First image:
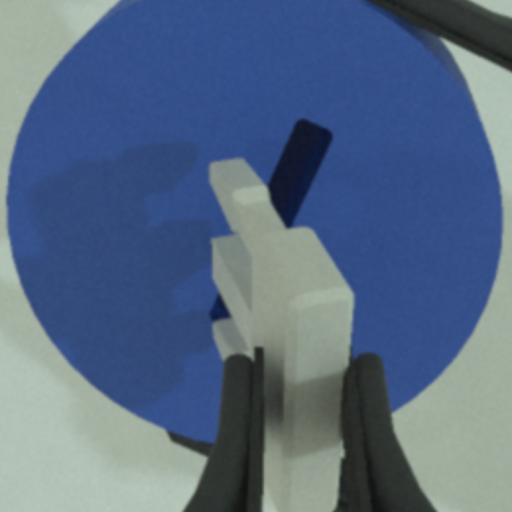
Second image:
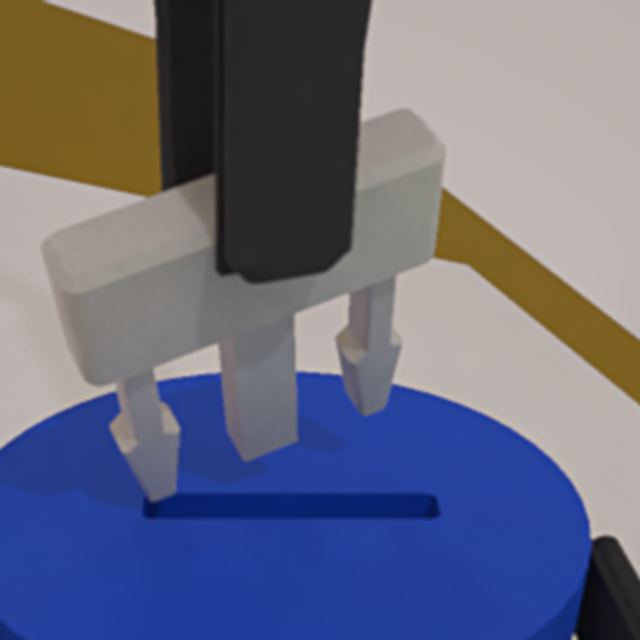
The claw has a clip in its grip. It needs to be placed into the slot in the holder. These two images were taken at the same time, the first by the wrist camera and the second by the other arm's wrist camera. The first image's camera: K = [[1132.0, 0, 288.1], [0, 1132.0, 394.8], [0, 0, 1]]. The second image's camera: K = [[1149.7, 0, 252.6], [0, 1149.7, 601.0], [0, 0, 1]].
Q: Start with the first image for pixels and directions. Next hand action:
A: Swing the clip's tail end 24° left and 8° to the near side, pivoting on its leading end. Turn it 24° clockwise, as seen from its tail end. Shift the clip 4.9 mm right and 2.3 mm to the near side. Then guide it straight in.
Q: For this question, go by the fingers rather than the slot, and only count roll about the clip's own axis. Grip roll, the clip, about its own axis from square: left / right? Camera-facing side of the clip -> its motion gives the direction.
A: right
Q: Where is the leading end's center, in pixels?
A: [227, 253]
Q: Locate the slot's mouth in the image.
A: [268, 229]
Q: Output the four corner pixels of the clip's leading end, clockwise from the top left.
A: [209, 162], [244, 157], [244, 333], [213, 339]
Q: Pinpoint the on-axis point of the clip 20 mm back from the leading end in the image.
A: [273, 339]
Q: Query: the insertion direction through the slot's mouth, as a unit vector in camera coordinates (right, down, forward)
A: [0.05, -0.49, 0.87]
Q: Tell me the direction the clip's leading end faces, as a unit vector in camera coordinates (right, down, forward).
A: [-0.33, -0.64, 0.69]
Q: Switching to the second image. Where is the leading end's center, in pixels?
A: [262, 439]
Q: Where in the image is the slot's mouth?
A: [290, 505]
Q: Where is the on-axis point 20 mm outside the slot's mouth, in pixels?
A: [294, 340]
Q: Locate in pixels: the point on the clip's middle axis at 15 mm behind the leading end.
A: [256, 350]
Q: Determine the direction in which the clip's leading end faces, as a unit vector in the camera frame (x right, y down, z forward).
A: [0.05, 0.48, 0.87]
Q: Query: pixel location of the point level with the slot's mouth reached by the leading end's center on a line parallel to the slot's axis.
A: [262, 486]
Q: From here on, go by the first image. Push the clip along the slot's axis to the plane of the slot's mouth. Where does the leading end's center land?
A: [232, 237]
